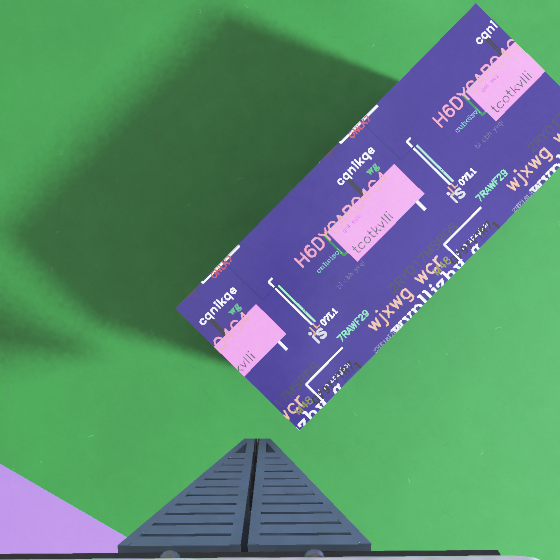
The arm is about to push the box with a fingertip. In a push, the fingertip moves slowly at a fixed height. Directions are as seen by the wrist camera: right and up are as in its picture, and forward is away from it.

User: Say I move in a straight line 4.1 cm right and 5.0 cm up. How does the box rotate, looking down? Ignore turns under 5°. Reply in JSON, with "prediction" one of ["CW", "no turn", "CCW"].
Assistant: {"prediction": "CCW"}
